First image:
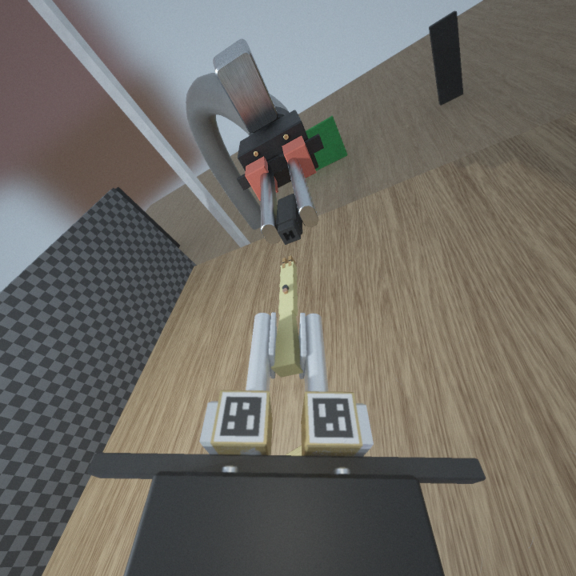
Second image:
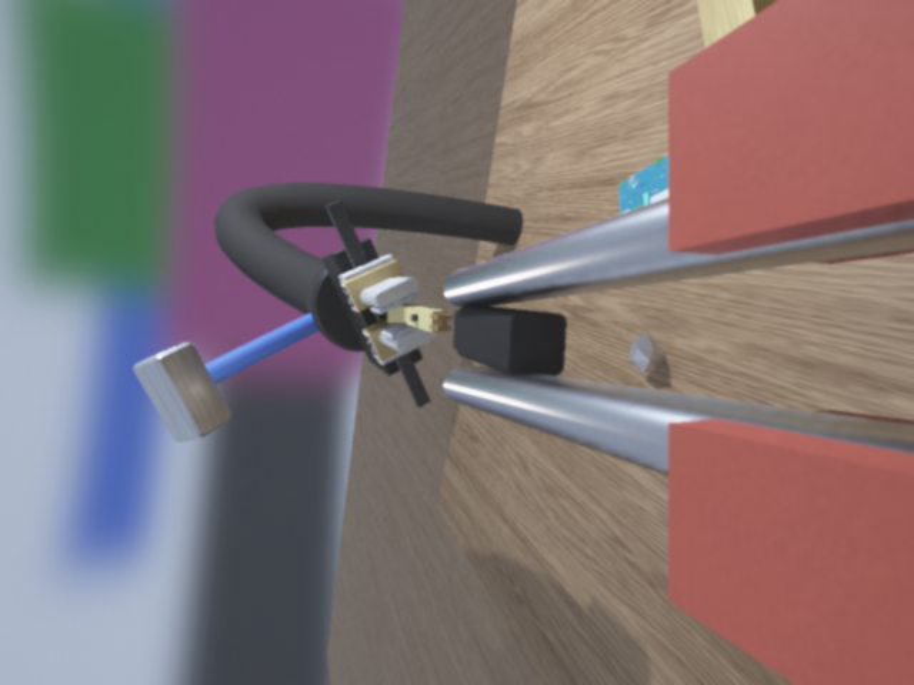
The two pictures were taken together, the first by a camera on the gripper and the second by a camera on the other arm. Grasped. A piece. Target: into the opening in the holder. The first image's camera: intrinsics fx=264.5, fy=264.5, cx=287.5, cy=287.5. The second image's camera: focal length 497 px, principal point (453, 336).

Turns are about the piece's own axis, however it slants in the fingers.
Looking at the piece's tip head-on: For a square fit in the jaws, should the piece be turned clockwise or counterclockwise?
counterclockwise
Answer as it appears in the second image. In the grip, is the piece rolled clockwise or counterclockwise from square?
clockwise
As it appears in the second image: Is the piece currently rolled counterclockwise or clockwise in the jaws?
clockwise
